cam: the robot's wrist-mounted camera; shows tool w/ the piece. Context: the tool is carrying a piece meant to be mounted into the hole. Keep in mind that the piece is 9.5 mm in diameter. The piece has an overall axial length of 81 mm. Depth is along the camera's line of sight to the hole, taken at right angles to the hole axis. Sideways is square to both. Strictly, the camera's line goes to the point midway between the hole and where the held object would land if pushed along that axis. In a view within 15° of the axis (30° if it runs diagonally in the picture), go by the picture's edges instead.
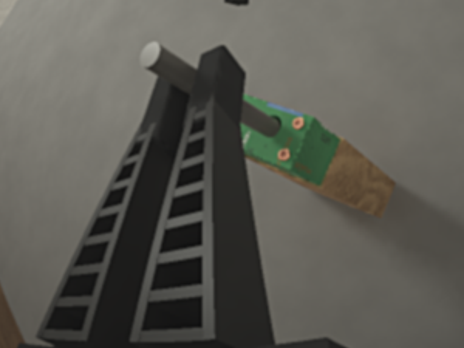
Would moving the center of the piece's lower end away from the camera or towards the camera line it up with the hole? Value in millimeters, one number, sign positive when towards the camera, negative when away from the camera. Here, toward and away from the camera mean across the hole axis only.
-3.0
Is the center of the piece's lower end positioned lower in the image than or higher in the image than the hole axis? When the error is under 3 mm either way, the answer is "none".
none
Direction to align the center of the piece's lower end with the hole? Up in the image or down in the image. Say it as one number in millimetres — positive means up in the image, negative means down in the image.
1.4
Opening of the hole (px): [271, 125]
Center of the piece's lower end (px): [270, 128]
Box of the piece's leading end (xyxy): [262, 118, 279, 137]
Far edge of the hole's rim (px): [264, 120]
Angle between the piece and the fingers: 68.9 deg
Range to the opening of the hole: 21.0 cm
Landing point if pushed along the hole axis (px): [274, 130]
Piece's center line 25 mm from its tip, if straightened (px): [242, 108]
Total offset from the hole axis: 3.3 mm
